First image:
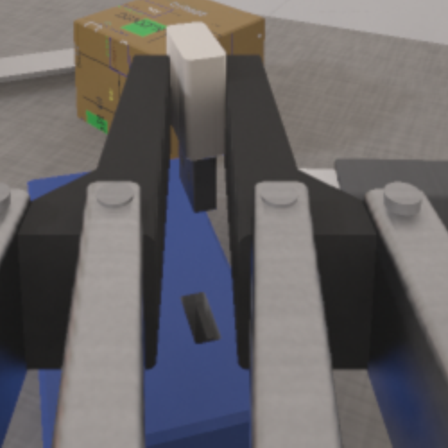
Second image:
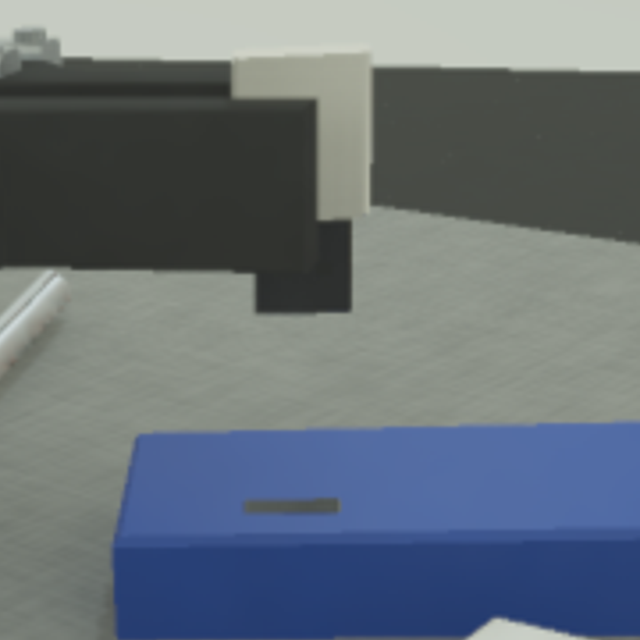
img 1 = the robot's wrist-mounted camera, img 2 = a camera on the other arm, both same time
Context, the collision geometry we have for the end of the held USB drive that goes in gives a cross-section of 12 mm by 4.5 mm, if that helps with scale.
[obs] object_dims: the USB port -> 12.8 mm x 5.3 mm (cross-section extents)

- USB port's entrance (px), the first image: (200,317)
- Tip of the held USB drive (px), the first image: (197,193)
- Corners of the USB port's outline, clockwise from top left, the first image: (179,296), (204,291), (222,339), (195,345)
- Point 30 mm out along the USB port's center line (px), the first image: (200,181)
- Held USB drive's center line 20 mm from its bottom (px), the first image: (195,97)
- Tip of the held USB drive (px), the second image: (303,309)
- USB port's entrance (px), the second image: (291,506)
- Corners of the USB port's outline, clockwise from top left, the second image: (243,500), (340,498), (341,512), (242,514)
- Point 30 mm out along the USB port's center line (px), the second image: (289,282)
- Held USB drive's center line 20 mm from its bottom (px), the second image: (302,148)
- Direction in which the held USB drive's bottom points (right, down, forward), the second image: [0.06, 0.91, 0.42]
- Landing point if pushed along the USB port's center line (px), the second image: (304,505)
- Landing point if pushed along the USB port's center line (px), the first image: (197,310)
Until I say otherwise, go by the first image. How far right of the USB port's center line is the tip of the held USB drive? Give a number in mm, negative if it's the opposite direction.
-0.5
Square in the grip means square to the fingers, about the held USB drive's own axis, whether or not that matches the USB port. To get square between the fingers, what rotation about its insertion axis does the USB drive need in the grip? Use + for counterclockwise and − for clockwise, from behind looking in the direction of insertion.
-15°
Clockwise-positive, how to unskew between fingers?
+15°
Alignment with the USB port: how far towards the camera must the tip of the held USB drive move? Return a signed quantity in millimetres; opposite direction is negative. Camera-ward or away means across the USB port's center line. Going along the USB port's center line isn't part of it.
1.6
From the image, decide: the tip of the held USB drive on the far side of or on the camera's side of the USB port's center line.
Far side
